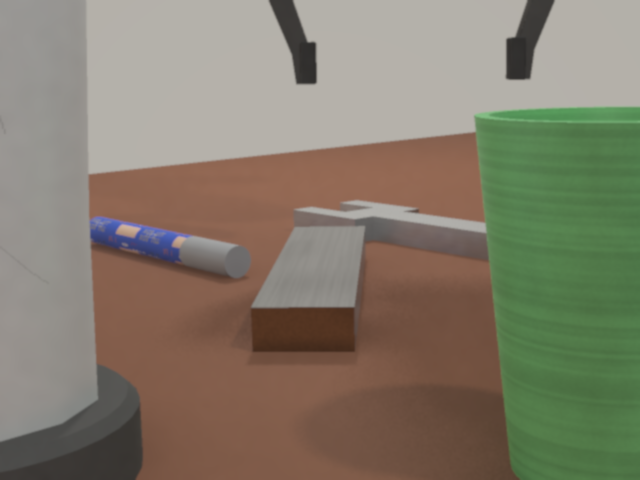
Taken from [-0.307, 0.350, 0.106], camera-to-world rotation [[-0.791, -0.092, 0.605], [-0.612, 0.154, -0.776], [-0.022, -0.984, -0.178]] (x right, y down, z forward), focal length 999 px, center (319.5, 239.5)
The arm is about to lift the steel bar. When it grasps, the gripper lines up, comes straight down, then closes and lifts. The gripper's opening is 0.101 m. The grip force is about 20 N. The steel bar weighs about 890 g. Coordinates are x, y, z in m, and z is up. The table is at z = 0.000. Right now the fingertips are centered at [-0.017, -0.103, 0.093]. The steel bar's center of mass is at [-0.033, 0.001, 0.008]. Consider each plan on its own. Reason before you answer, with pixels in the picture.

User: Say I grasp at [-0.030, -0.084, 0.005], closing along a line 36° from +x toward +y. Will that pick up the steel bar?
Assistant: Open fingertips: [316, 256] and [510, 253]
Their height above the table: 0.005 m
Way in: a finger hits the steel bar at [301, 236].
Answer: No

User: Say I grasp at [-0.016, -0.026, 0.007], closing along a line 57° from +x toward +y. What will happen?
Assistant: Open fingertips: [222, 274] and [418, 256]
Their height above the table: 0.007 m
Way in: clear.
The fingers overlap it by 0.010 m from their tips.
Width at the pads: 0.047 m
Once gripped, the pads press on it about 20° from head-on.
Weight: about 890 g
Center of mass: [319, 277], 0.032 m horizontally from the middle of where it's gripped
That's more twist than the pads can resist.
Answer: It swings in the fingers, since they grip too far from its center of mass.

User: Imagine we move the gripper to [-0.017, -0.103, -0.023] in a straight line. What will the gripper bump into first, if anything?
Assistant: Path of the gripper's tip: [411, 81] to [413, 295]
Height above the table: 0.093 m to -0.023 m
After 0.077 m, a finger hits the steel bar at [305, 229].
Answer: The steel bar

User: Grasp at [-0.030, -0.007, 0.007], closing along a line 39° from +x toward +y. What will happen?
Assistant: Open fingertips: [214, 279] and [432, 274]
Their height above the table: 0.007 m
Way in: clear.
The fingers overlap it by 0.010 m from their tips.
Width at the pads: 0.039 m
Once gripped, the pads press on it about 5° from head-on.
Weight: about 890 g
Center of mass: [319, 277], 0.008 m horizontally from the middle of where it's gripped
The pads can hold that.
Answer: It's held firmly, and lifts cleanly.
